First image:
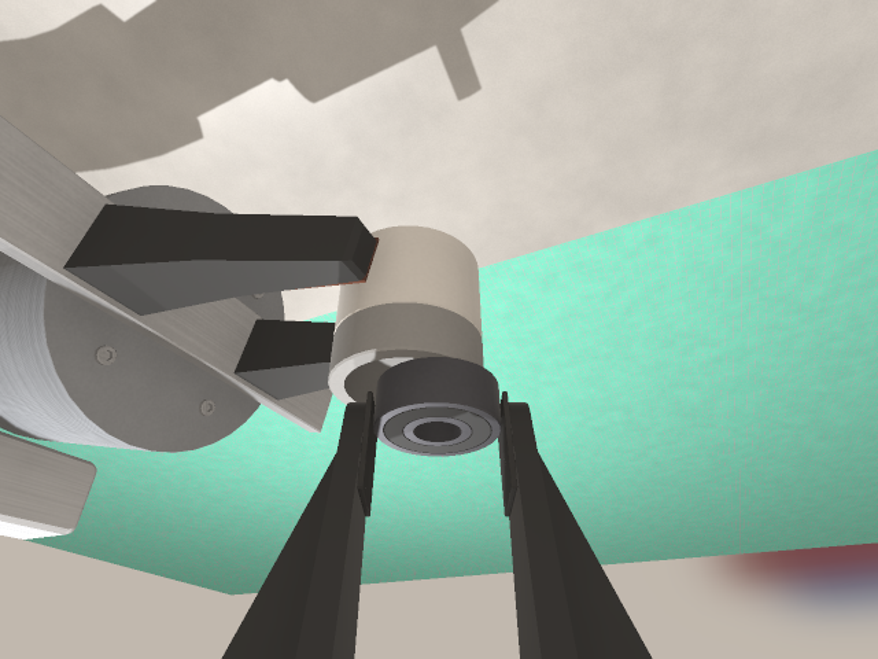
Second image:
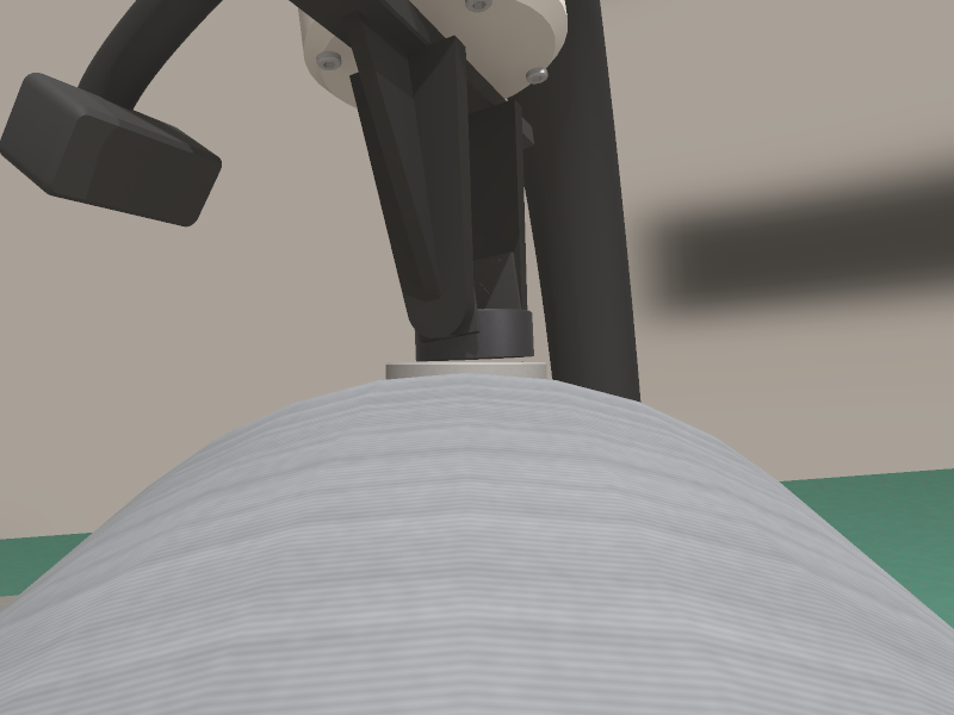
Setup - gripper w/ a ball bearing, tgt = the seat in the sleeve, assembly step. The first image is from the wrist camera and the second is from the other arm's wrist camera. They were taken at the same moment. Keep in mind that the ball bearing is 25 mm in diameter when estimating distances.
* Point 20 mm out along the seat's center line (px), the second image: (466, 263)
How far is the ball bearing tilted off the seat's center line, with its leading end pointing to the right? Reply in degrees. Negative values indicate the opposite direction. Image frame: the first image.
0
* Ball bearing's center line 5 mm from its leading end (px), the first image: (437, 411)
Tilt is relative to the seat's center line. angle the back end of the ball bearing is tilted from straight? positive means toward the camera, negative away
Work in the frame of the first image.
+2°
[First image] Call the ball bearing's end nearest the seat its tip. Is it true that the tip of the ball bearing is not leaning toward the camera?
Yes
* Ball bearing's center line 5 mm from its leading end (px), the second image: (474, 335)
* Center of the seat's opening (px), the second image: (466, 362)
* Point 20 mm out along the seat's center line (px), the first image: (403, 485)
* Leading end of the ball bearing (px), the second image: (475, 358)
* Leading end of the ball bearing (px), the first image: (437, 389)
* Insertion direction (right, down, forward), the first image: [0.00, -0.83, 0.55]
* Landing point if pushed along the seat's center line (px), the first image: (437, 386)
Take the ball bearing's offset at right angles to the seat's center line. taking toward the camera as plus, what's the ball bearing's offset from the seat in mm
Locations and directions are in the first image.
+1.2 mm
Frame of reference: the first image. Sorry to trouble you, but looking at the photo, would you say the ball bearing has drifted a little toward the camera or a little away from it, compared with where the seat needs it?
toward
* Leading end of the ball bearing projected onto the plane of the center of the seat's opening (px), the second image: (475, 362)
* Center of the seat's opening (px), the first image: (406, 389)
